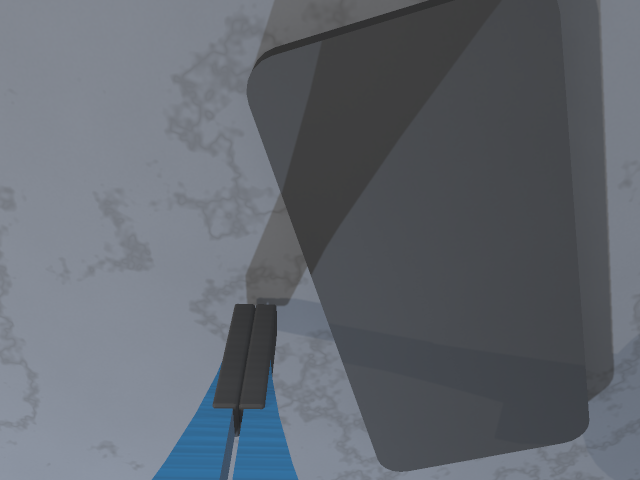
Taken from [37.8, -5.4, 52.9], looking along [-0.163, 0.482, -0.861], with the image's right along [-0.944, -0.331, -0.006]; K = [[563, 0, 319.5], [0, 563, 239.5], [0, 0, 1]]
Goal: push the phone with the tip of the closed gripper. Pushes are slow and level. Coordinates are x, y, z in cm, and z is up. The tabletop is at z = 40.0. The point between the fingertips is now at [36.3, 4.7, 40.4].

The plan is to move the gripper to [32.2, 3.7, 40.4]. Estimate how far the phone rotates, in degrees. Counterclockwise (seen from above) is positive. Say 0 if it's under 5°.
17

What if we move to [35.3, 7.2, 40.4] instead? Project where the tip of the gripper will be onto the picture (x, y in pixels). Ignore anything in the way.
[264, 389]
